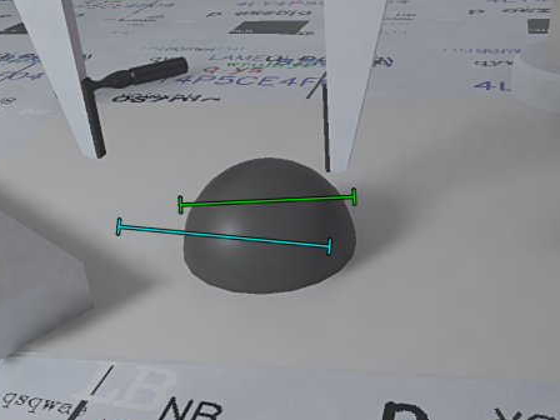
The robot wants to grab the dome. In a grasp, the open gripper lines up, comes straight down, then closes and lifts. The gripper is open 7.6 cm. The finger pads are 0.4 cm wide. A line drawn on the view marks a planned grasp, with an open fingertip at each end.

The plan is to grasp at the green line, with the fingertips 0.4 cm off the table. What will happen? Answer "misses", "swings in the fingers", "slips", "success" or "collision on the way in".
slips
